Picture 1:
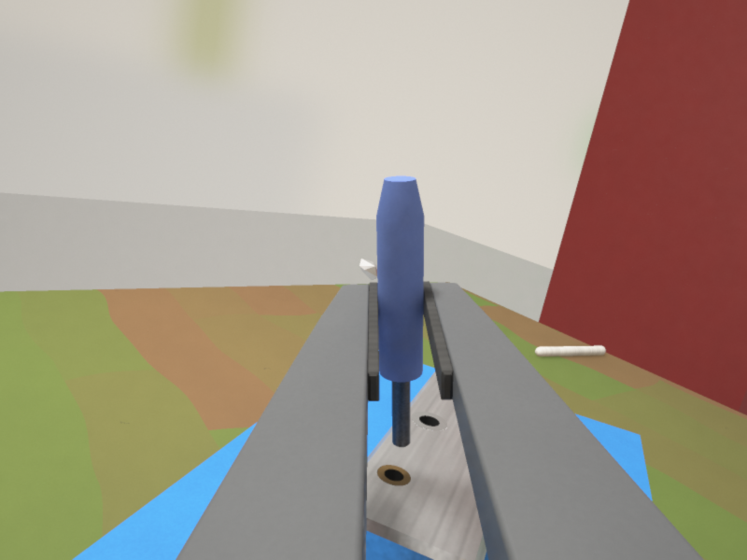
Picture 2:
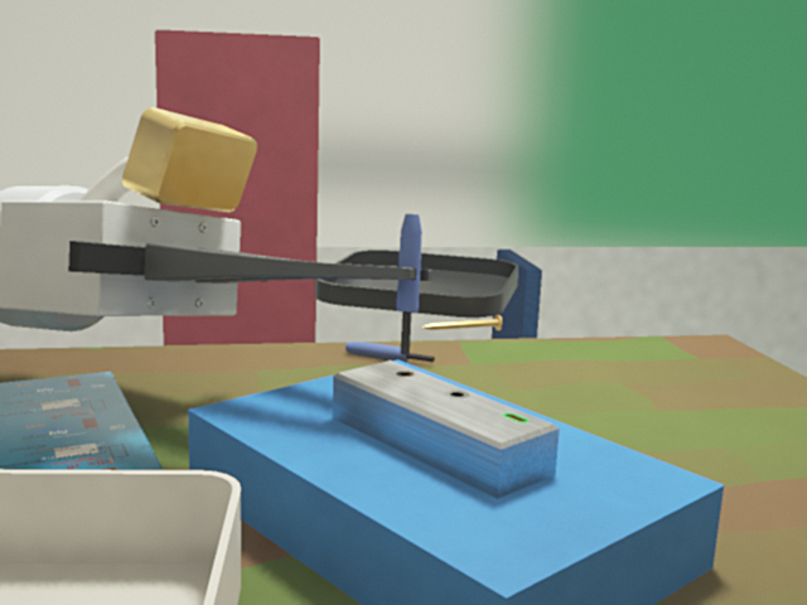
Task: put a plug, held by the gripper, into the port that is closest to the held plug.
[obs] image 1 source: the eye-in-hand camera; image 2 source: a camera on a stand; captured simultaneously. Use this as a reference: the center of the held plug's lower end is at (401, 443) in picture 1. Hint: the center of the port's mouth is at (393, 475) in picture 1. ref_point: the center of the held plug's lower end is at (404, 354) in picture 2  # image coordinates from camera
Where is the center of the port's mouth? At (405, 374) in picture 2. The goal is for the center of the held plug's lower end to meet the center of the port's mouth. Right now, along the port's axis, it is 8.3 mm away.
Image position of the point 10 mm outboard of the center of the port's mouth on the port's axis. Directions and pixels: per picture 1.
(403, 435)
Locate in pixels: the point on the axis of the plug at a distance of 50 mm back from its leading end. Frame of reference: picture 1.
(400, 221)
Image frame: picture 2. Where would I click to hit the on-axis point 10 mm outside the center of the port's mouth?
(406, 351)
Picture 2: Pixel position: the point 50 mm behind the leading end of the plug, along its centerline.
(411, 234)
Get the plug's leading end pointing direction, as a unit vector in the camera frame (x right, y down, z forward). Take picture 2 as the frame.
[-0.05, 1.00, 0.02]
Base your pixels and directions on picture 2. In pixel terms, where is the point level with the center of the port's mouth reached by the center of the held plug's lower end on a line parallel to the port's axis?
(404, 373)
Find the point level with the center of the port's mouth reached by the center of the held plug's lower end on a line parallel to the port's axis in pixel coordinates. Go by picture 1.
(393, 476)
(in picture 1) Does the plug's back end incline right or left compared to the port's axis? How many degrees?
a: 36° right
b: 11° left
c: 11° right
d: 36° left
b
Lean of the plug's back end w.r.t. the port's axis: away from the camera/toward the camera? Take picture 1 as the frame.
toward
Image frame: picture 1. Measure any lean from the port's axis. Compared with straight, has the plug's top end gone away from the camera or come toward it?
Toward
